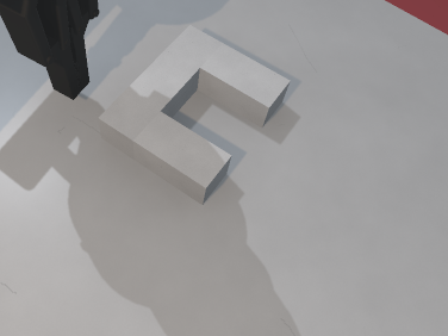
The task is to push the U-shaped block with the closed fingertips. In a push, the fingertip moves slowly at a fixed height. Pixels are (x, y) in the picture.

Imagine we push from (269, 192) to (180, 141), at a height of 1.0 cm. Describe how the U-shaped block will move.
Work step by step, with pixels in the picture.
In the picture, it goes mostly left.
The center of mass is at (188, 105).
The push's line passes below the center of mass.
Pushing left, below the center of mass, turns it clockwise.
Answer: It slides, and turns clockwise by about 25° (seen from above).
